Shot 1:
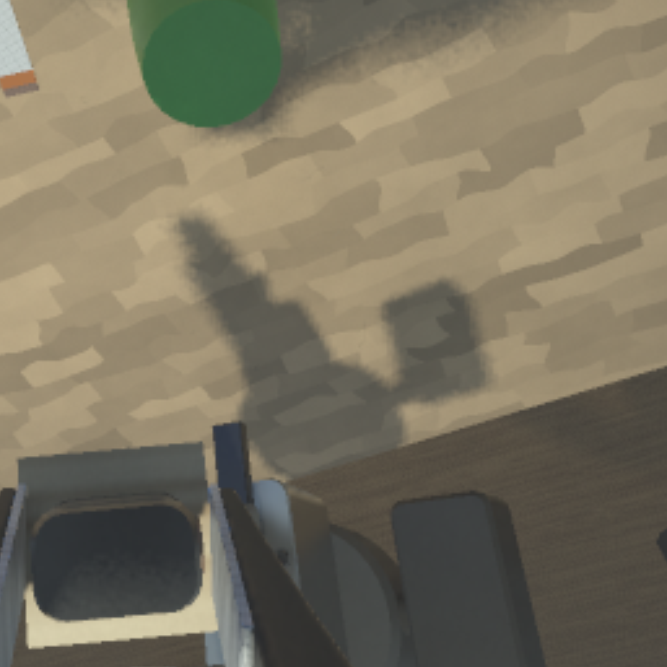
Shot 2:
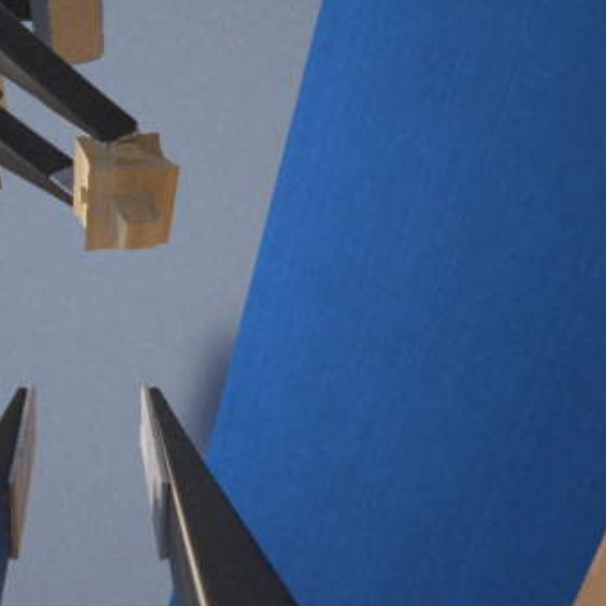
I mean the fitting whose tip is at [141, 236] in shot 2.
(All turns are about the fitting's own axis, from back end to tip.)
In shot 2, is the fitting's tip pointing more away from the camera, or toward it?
toward
